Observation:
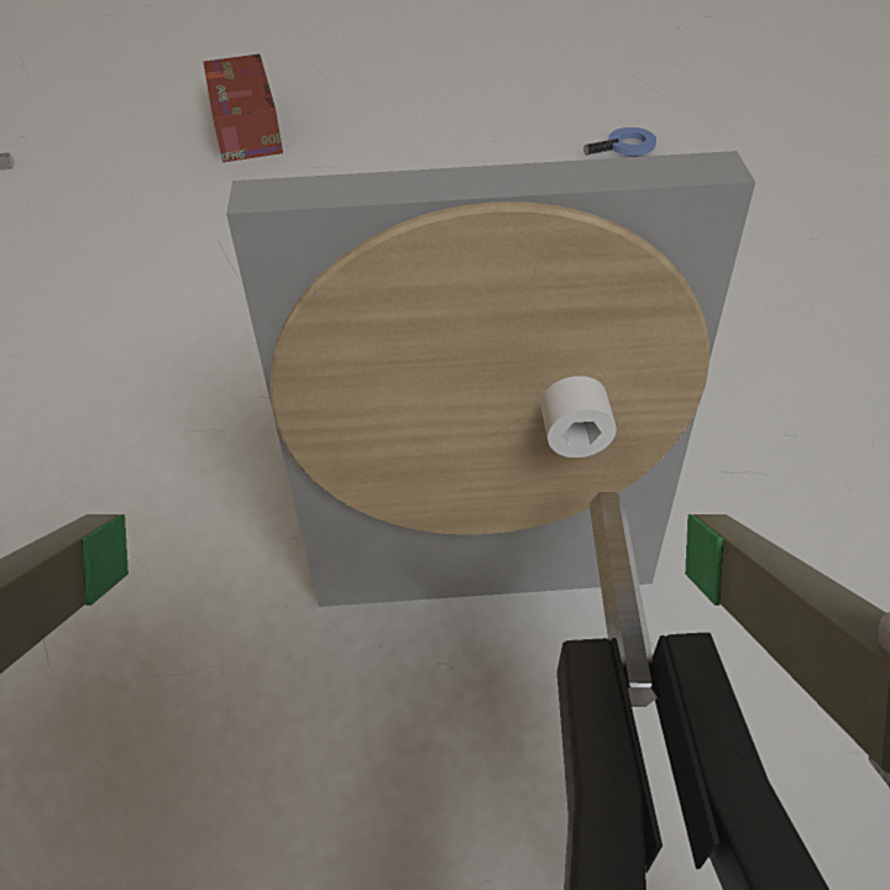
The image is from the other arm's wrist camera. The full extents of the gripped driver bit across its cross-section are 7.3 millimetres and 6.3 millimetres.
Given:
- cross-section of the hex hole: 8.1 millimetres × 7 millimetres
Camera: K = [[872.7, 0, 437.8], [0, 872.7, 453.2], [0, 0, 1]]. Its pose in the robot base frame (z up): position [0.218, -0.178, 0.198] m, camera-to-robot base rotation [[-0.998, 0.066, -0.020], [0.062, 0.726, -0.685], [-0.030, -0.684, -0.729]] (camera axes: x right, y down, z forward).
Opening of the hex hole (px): [581, 434]
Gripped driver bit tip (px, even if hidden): [606, 502]
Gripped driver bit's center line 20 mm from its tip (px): [617, 572]
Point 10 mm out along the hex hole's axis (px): [590, 471]
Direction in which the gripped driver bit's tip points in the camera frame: [0.04, -0.63, 0.78]
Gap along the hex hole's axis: 0.006 m
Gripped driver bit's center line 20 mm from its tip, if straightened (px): [626, 581]
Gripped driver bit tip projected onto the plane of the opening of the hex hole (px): [601, 480]
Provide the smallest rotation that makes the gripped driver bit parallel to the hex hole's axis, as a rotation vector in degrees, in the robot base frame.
[-8, 0, 6]
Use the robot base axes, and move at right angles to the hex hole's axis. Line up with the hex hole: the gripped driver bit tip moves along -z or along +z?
+z
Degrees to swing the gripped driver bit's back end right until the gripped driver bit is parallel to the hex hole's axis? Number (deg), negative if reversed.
3.4
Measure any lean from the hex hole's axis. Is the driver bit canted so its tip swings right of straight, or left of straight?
Right
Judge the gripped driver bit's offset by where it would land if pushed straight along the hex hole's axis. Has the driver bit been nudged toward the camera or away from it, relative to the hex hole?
Away from it
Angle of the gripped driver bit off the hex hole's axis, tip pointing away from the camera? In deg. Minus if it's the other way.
9.2
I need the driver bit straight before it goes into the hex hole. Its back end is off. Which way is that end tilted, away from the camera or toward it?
Toward the camera.
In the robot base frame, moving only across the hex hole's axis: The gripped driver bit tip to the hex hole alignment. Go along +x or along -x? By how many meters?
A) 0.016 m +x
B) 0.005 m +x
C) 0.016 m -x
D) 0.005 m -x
B
